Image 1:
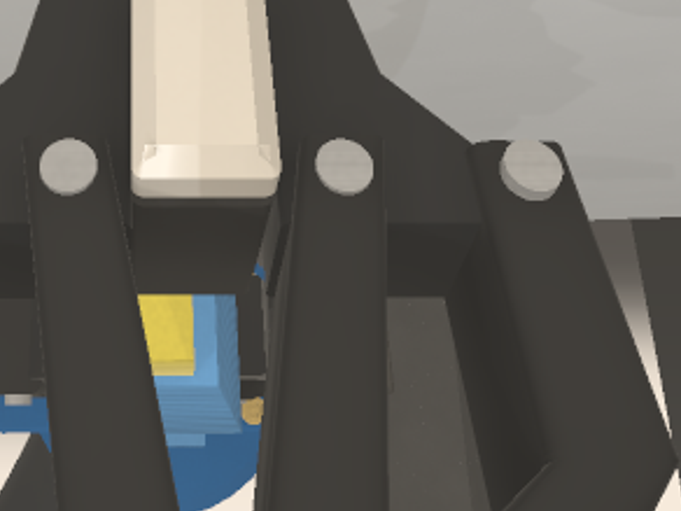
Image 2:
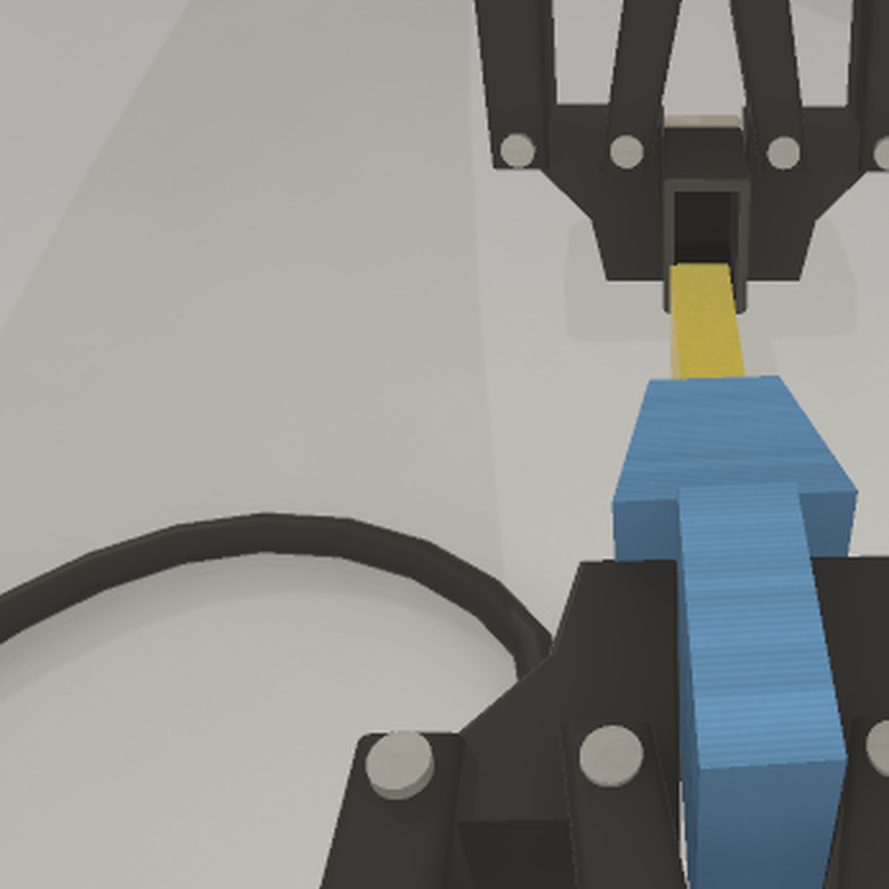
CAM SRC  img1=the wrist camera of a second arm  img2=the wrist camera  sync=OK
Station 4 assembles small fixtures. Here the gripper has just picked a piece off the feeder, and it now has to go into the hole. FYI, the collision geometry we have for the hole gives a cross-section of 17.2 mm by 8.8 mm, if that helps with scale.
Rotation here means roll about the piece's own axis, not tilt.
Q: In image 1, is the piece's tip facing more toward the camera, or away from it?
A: Toward
